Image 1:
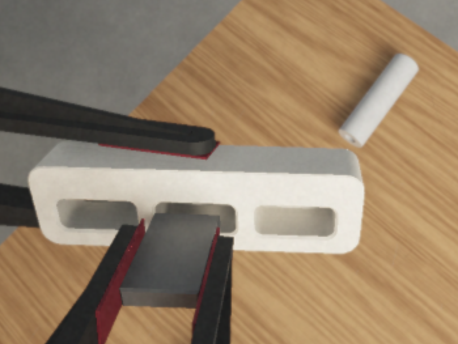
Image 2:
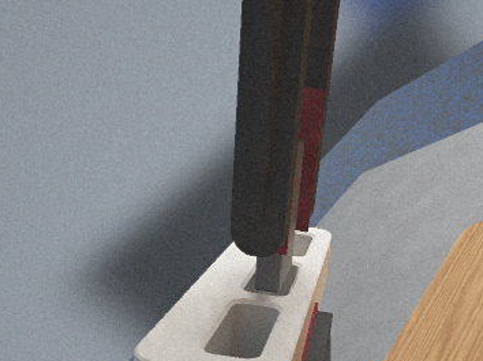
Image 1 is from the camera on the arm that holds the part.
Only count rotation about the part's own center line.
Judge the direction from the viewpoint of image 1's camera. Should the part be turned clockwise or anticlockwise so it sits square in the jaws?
clockwise

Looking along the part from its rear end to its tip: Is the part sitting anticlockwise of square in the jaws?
yes
